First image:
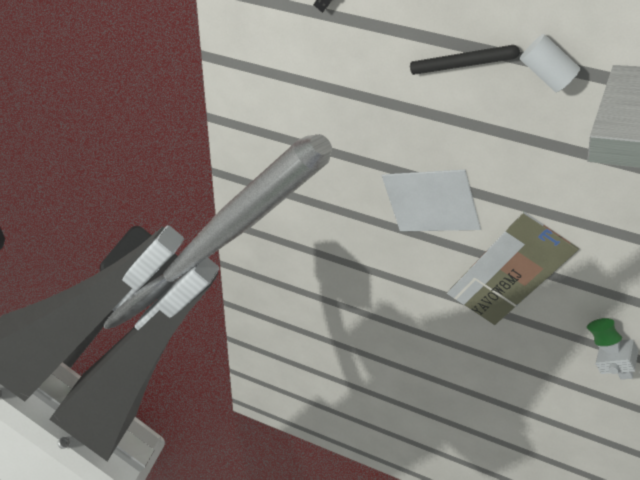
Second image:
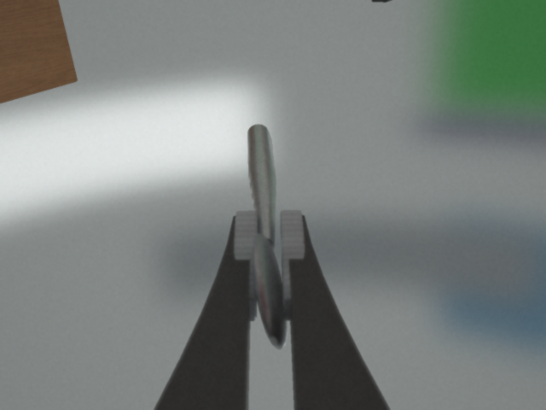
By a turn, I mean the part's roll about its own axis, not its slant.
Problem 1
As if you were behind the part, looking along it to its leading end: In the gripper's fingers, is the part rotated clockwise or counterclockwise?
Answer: Counterclockwise
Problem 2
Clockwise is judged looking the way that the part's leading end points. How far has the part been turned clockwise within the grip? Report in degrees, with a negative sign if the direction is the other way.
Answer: -18
